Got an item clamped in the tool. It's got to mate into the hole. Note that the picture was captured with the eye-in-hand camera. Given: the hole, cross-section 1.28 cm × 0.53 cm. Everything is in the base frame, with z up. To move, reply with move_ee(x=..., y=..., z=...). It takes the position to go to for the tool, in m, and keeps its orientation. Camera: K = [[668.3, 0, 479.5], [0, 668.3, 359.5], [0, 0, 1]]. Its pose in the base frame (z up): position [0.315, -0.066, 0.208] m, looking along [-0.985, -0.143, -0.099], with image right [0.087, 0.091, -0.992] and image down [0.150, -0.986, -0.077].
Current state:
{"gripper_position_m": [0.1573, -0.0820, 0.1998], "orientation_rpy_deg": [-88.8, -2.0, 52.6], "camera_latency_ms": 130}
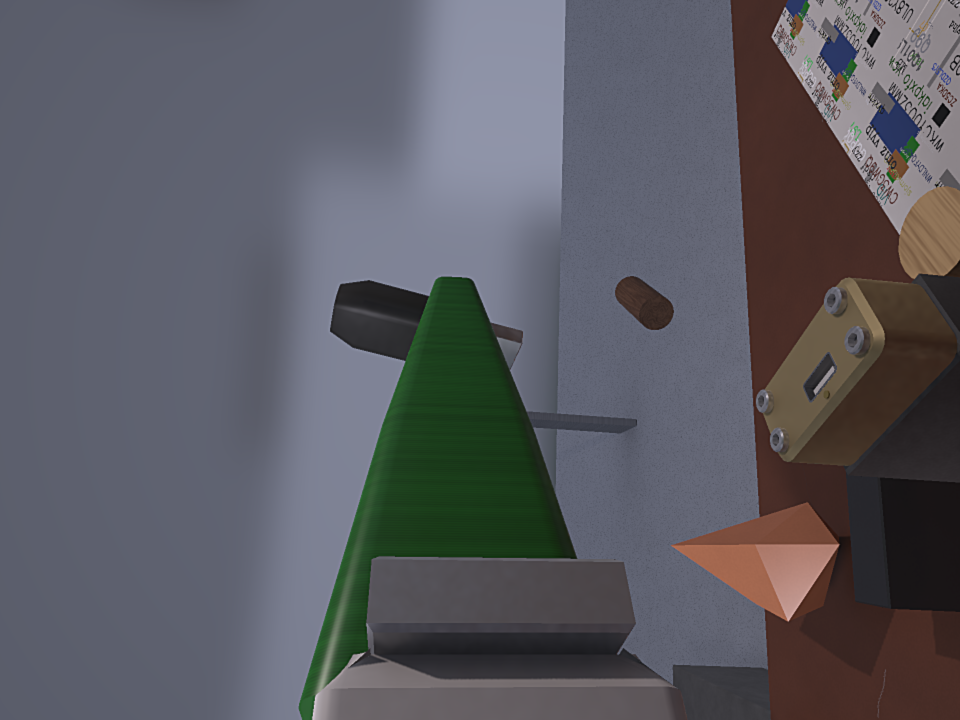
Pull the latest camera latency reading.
130 ms

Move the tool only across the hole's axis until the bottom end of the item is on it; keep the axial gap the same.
move_ee(x=0.1570, y=-0.0819, z=0.1998)

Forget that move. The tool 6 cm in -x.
move_ee(x=0.0973, y=-0.0820, z=0.1998)
